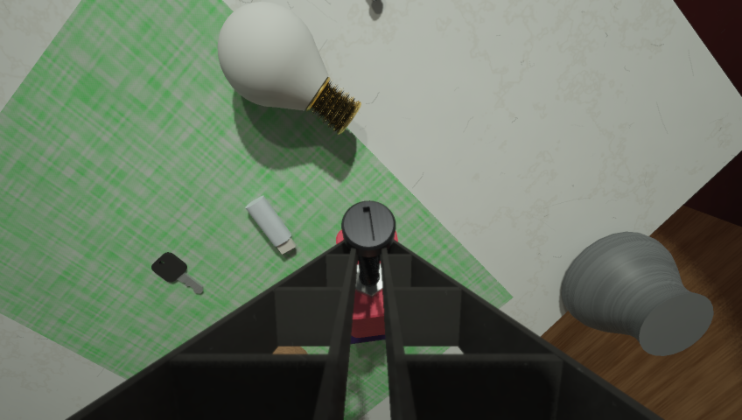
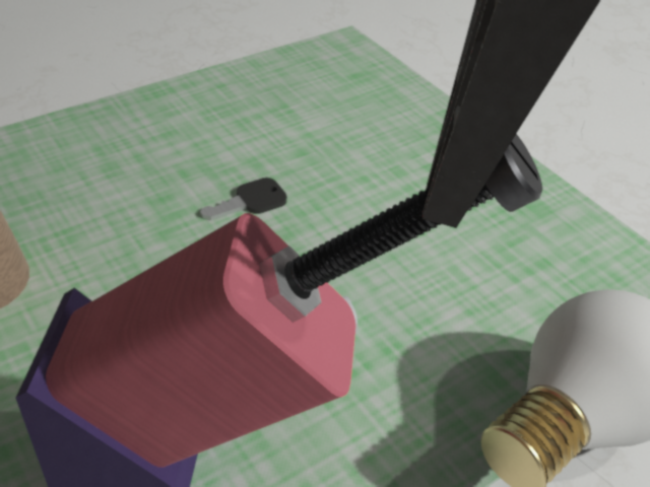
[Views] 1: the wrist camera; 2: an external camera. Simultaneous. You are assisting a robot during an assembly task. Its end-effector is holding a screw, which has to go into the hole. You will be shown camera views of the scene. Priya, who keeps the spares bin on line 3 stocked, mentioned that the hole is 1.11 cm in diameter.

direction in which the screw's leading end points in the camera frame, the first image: [0.00, 0.45, 0.89]
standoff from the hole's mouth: 1.7 mm
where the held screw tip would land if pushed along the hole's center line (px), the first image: (369, 277)
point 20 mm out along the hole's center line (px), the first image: (370, 263)
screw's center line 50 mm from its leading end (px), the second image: (465, 189)
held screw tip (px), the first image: (369, 276)
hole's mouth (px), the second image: (298, 279)
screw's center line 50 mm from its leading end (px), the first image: (368, 239)
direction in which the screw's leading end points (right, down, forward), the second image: [-0.78, 0.42, 0.47]
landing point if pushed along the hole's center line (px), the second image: (296, 277)

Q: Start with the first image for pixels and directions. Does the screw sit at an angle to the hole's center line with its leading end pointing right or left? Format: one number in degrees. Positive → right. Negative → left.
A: +1
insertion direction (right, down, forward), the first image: [-0.01, 0.46, 0.89]
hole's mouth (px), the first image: (369, 276)
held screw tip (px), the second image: (301, 275)

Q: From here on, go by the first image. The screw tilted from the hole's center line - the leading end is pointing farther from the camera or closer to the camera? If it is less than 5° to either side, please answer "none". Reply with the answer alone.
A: none
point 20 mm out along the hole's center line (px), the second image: (359, 249)

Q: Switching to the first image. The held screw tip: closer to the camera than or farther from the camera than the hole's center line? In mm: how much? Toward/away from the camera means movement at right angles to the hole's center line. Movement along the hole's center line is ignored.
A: closer, 0.7 mm
